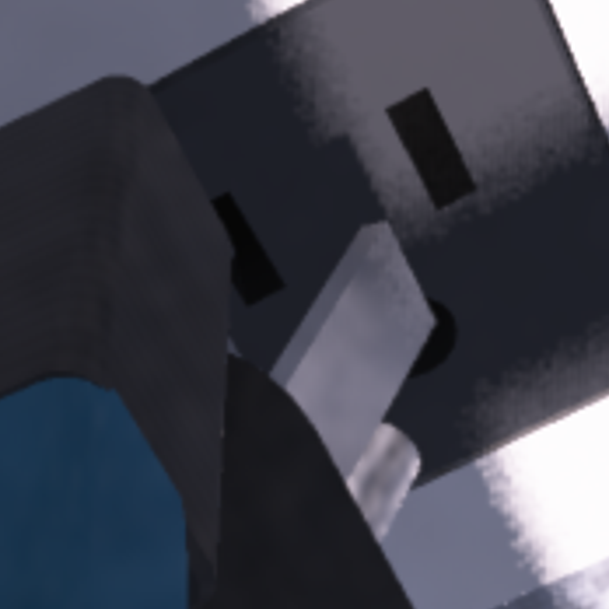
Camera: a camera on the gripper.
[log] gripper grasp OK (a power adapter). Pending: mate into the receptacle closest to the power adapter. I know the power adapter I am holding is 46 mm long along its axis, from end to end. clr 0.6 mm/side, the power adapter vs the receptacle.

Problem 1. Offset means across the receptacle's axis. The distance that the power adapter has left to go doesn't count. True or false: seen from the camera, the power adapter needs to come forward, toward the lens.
False
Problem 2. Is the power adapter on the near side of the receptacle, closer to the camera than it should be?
Yes
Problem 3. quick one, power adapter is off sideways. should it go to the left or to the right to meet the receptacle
to the right
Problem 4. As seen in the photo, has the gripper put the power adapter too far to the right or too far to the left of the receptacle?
It has put it too far to the left.
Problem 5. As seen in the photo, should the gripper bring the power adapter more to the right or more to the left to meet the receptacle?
It should bring it more to the right.
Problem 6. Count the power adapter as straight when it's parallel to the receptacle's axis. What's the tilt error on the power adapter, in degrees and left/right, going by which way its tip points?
30° right
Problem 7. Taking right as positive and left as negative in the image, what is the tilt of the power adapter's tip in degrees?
30°
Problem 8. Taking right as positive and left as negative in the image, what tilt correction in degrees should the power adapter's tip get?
-30°
